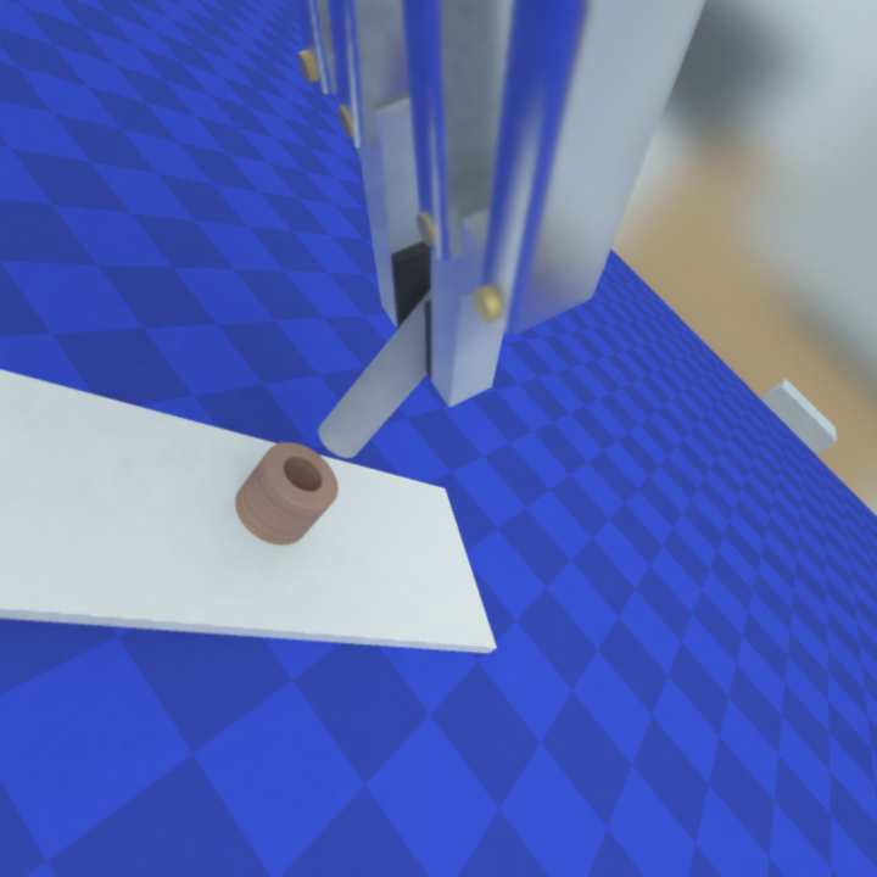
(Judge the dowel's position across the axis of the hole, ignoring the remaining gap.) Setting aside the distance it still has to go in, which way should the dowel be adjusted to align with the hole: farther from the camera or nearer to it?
Farther
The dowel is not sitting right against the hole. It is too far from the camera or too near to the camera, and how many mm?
Too near to the camera, by 2.8 mm.
